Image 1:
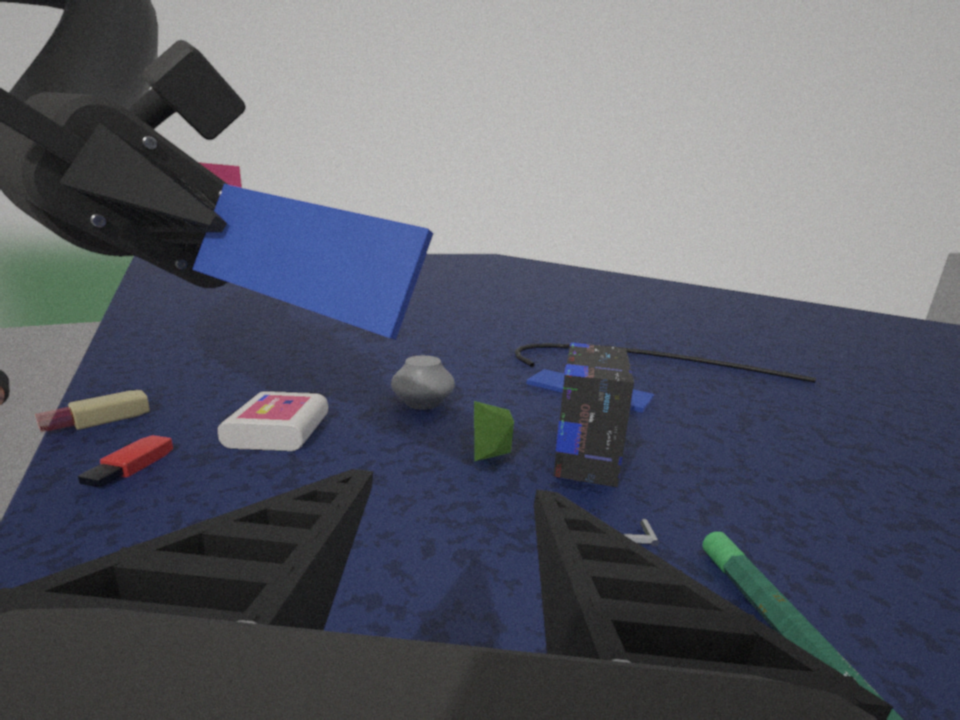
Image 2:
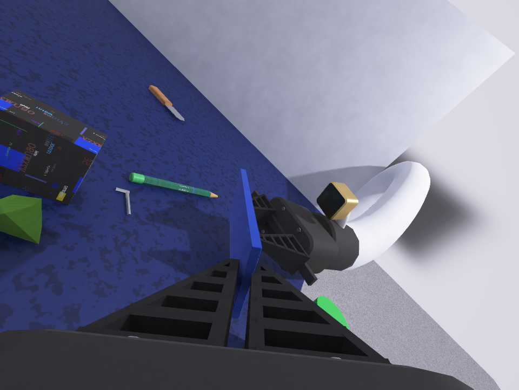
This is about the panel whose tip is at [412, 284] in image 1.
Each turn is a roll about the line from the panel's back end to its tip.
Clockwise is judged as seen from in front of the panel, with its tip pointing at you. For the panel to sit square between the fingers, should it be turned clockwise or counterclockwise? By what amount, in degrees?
9° clockwise
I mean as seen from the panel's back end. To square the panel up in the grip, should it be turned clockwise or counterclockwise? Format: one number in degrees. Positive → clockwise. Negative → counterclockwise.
-9
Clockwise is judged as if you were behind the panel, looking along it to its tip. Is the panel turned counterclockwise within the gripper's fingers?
No
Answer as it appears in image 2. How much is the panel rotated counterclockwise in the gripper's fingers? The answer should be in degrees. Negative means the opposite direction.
-9
